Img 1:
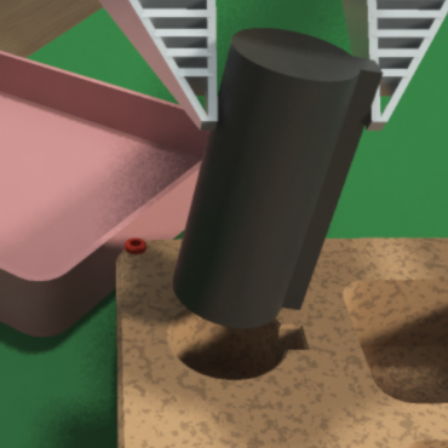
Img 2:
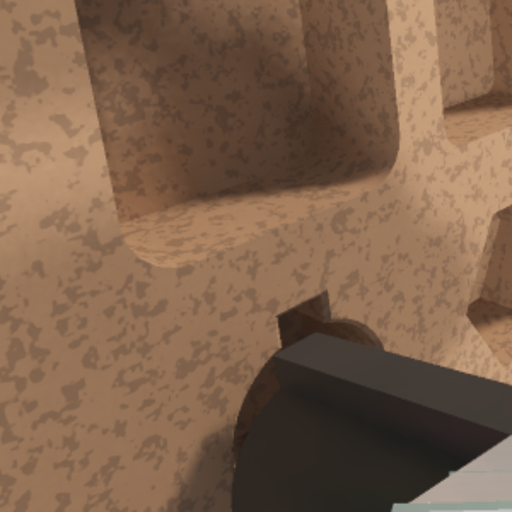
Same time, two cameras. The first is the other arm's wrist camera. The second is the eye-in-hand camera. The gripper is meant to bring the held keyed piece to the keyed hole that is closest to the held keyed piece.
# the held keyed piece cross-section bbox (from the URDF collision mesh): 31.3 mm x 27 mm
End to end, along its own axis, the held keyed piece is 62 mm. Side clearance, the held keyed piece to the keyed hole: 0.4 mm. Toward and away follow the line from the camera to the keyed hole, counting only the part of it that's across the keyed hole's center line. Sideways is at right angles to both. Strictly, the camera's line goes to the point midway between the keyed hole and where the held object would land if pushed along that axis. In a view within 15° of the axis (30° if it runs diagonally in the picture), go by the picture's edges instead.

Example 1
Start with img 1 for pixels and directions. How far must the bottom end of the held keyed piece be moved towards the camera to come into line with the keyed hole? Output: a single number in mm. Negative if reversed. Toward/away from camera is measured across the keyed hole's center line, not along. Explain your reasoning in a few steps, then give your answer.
Img 1: leading end at (226, 291), keyed hole at (227, 337)
Img 2: leading end at (321, 462), keyed hole at (317, 413)
Let g be the gap along the axis, d the offset away from img 1's camera, and s the offset to the right in img 1
s ≈ -1.1 mm
In img 1 it looks 10.9 mm out along the axis: 0.76 g + 0.65 d = 10.9
In img 2 it looks 4.1 mm out along the axis: 0.72 g - 0.51 d - 0.48 s = 4.1
Solving: g = 9.2 mm, d = 6.0 mm
Final answer: +6.0
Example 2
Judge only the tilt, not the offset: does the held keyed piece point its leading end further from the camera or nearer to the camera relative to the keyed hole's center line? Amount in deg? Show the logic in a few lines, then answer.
If it were straight, the held keyed piece would be seen about 52° from end-on
It's seen about 55° from end-on
Its tail end leans 55 - 52 = 3° further from the camera, so its leading end points nearer to the camera
Final answer: Nearer, 3°
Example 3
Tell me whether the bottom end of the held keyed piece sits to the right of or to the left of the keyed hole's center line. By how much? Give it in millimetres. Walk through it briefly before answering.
Leading end at (226, 291), keyed hole at (227, 337)
Gap along the axis ≈ 9.2 mm
Pushed straight in, it lands at (224, 321)
Its miss has a component of 4.7 px to the left
Scale that way ≈ 4.11 px/mm
Offset = 4.7 / 4.11 = 1.1 mm
Final answer: Left, 1.1 mm
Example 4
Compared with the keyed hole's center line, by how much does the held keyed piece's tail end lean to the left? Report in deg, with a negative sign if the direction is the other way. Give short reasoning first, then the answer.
Leading end at (226, 291)
50 mm back along its center line: (280, 106)
If it were straight, that would be at (242, 104)
The difference has a component of 38.0 px to the right
At about 4.76 px/mm, that's 38.0 / 4.76 = 8.0 mm
Its tail end leans asin(8.0 / 50) = 9° that way, so its leading end points to the left
Final answer: -9
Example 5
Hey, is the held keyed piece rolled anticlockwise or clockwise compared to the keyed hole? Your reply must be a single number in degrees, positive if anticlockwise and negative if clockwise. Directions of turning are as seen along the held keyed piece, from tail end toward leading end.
-1
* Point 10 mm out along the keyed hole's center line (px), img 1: (230, 305)
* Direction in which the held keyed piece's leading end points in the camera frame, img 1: [-0.17, 0.84, 0.52]
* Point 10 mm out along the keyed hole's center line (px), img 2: (359, 439)
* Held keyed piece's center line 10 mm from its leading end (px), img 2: (366, 483)
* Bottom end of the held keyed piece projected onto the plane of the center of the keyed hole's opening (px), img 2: (283, 436)
